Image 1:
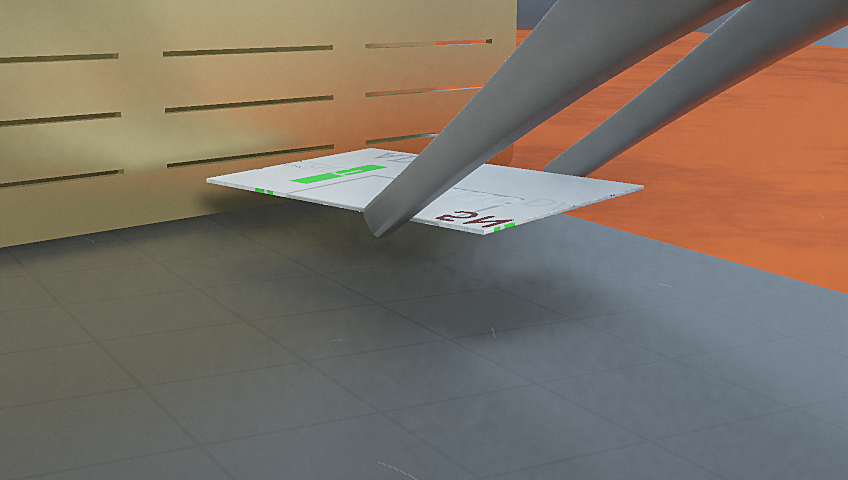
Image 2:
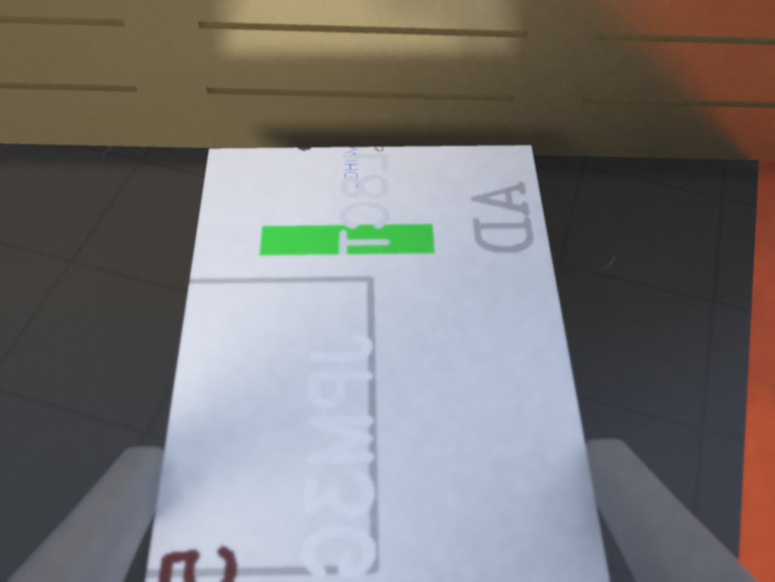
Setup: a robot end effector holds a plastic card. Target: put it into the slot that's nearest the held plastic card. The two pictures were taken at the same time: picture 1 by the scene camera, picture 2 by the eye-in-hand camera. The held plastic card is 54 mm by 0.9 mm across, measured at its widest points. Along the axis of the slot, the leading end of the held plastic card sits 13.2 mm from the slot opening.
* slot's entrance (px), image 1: [255, 155]
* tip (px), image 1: [293, 163]
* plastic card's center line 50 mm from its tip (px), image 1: [440, 187]
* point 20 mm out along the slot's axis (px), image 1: [307, 164]
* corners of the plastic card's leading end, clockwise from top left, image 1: [210, 177], [366, 148], [366, 151], [211, 181]
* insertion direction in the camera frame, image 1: [-0.73, -0.15, 0.66]
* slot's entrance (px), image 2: [362, 94]
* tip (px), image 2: [370, 148]
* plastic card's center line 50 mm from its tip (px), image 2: [374, 399]
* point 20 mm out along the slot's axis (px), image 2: [362, 172]
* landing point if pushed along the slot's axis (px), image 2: [369, 98]
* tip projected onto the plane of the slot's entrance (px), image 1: [260, 158]
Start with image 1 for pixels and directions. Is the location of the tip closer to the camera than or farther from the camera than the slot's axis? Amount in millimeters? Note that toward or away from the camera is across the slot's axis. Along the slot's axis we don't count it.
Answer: farther, 1.6 mm
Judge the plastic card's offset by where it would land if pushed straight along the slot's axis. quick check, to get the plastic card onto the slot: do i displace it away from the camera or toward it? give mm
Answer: toward the camera, 1.6 mm
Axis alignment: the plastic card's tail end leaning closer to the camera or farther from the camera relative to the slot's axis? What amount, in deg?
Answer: 0 degrees
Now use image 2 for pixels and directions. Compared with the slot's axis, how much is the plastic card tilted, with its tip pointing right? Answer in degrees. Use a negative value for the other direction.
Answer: 0
